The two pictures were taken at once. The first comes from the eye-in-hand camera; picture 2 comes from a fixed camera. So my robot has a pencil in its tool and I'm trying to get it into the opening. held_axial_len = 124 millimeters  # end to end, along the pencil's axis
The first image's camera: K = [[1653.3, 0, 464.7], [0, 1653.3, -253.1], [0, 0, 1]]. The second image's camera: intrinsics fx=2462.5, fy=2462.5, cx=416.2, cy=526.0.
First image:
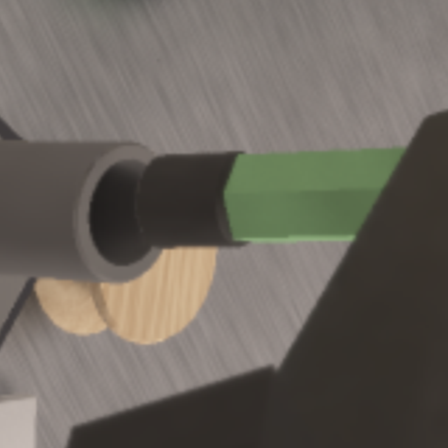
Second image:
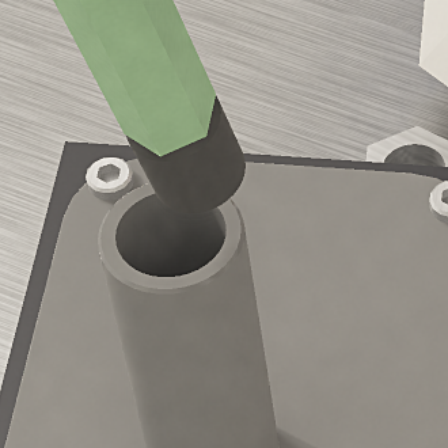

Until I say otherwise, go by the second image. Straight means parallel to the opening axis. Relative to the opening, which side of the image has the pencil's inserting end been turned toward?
Right
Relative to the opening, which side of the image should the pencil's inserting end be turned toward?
Left
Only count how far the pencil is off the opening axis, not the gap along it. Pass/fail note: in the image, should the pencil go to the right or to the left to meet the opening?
To the left
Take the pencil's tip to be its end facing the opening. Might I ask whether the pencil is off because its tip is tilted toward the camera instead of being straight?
No
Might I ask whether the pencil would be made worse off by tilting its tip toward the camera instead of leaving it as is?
No
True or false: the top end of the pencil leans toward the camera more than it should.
True
